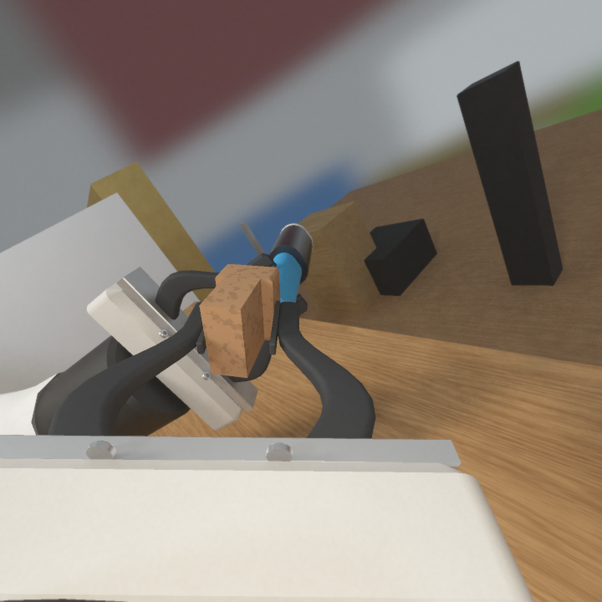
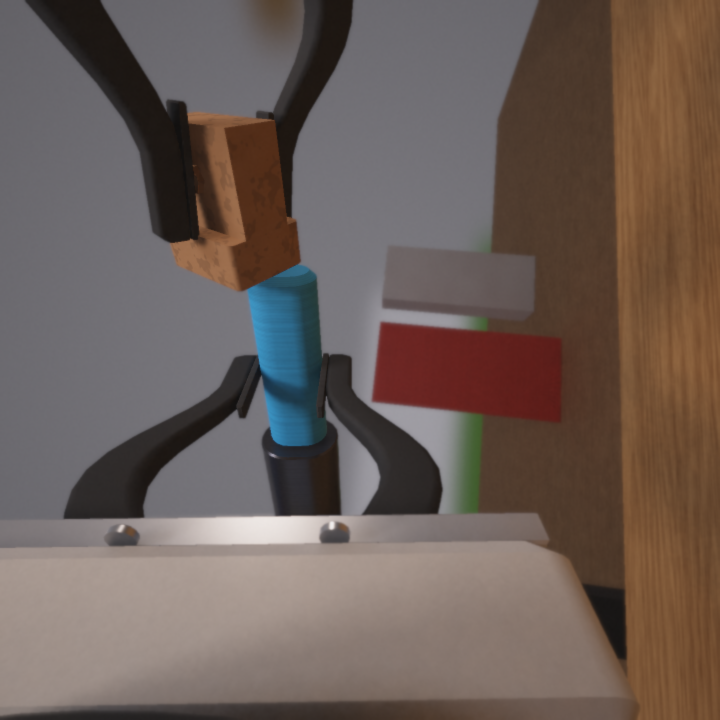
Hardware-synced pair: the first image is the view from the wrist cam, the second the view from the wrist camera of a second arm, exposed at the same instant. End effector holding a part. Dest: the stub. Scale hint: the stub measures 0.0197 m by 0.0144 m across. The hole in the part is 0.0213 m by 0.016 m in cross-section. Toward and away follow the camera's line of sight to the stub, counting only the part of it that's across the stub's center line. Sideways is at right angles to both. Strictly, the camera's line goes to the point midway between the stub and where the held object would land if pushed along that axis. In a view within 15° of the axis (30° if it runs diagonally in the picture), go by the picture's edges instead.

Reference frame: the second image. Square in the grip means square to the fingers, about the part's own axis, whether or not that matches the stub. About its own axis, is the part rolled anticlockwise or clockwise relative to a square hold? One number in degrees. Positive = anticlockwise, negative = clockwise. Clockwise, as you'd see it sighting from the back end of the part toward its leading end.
0
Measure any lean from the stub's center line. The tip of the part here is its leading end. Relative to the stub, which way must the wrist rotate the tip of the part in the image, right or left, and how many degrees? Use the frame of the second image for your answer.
Left, 2 degrees
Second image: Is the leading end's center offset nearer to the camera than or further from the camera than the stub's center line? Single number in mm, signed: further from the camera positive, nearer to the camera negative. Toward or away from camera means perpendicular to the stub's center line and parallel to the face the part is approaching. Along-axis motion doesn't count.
3.0
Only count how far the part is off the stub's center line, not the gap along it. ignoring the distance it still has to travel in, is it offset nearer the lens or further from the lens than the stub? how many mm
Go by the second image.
further from the lens, 3.0 mm
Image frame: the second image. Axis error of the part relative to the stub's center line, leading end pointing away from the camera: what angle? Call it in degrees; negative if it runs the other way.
6
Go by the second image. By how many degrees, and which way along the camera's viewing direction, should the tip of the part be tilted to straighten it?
6° toward the camera
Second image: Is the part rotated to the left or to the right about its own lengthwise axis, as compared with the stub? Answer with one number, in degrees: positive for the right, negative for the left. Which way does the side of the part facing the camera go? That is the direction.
-37
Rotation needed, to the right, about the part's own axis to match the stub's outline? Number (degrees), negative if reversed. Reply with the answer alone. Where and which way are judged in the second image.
37
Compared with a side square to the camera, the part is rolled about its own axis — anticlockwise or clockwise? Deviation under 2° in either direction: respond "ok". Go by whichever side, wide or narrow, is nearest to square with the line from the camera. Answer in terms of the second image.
anticlockwise
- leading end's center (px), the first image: [254, 295]
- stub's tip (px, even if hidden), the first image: [271, 313]
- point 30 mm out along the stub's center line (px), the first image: [258, 352]
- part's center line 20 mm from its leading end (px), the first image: [238, 321]
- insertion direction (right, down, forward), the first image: [0.08, -0.43, 0.90]
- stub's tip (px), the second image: [280, 270]
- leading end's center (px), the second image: [239, 263]
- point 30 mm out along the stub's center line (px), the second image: [266, 147]
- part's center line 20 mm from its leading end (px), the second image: [222, 186]
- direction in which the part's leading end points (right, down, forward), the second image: [0.01, 0.78, 0.62]
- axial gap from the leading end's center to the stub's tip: 2.0 mm
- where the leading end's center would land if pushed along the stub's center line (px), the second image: [240, 270]
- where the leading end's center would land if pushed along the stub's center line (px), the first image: [255, 293]
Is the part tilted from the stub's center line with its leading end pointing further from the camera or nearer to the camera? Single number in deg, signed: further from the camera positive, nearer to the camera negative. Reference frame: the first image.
-5
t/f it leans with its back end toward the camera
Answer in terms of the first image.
false
